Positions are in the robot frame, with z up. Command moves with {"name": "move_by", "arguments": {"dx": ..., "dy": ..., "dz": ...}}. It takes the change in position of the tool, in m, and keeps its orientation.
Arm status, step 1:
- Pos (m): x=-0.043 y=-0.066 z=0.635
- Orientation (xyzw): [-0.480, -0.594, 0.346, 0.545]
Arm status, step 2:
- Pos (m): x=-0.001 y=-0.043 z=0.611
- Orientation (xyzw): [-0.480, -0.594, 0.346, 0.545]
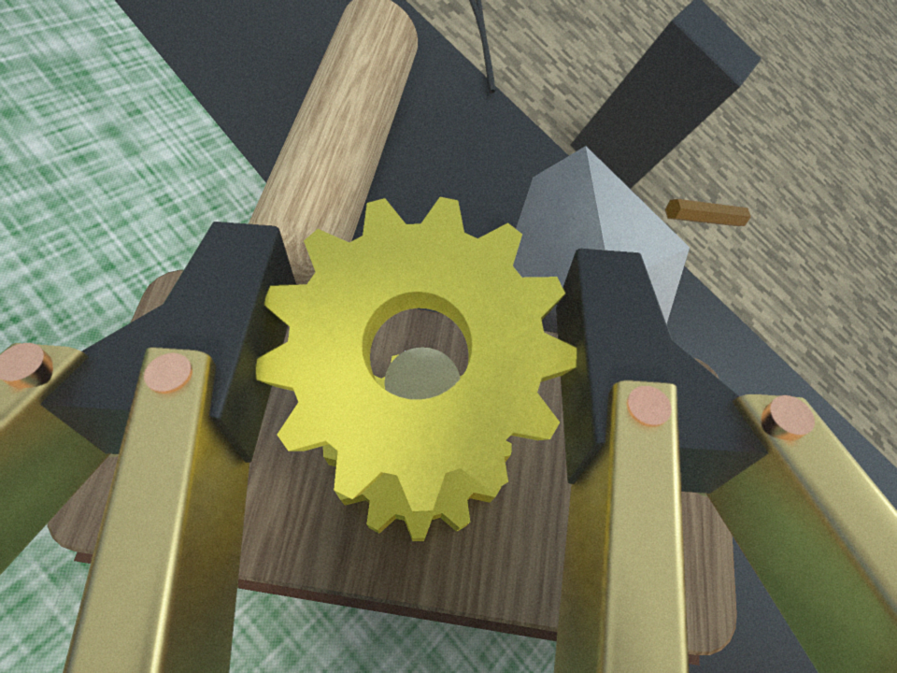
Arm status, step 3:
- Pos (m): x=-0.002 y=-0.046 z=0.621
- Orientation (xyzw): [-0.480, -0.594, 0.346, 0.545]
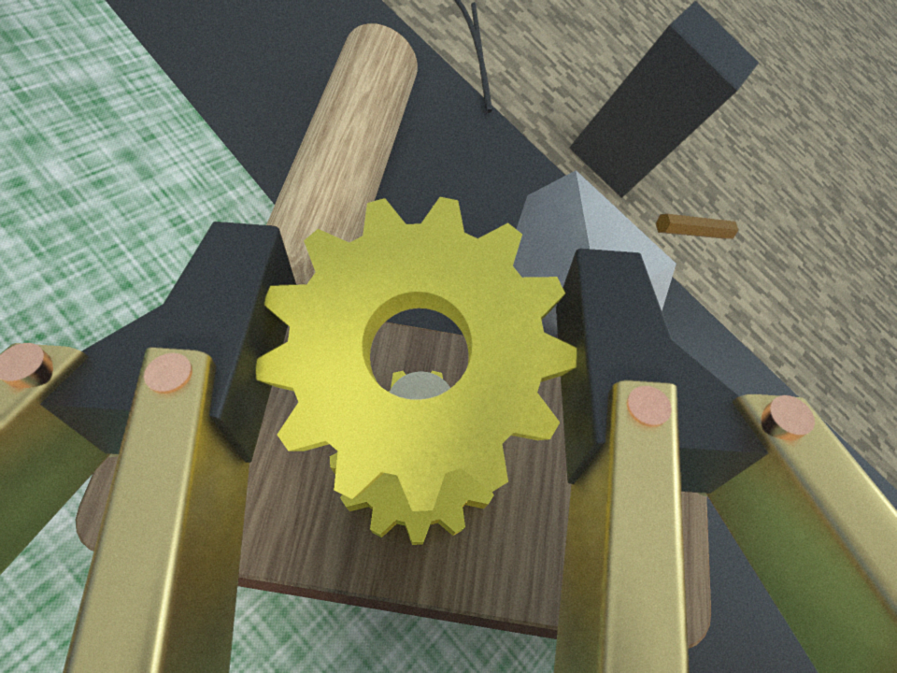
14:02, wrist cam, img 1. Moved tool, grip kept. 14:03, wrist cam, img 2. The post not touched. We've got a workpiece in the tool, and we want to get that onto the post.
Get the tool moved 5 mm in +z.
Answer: {"name": "move_by", "arguments": {"dx": 0.000, "dy": 0.000, "dz": 0.005}}
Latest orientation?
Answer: [-0.480, -0.594, 0.346, 0.545]
